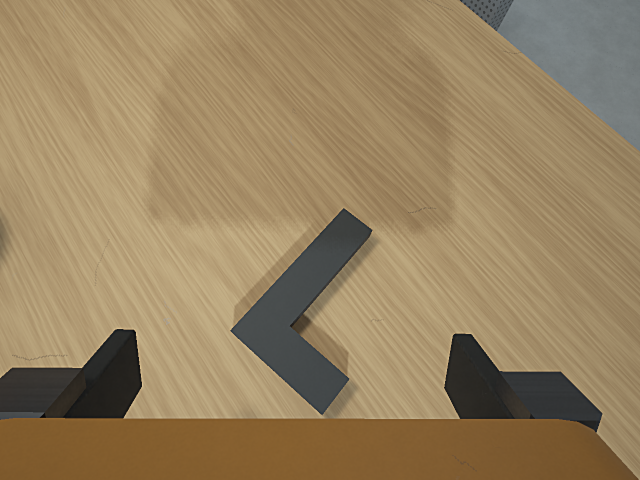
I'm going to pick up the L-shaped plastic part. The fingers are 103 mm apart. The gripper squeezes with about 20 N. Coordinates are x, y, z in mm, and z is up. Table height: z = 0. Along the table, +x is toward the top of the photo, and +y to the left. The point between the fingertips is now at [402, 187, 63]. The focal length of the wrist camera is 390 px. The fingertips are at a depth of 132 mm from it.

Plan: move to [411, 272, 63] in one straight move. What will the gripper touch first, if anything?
Nothing

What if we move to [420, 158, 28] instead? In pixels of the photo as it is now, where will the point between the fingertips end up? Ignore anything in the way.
[362, 323]

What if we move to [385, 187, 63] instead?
[295, 412]

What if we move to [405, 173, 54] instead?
[335, 350]
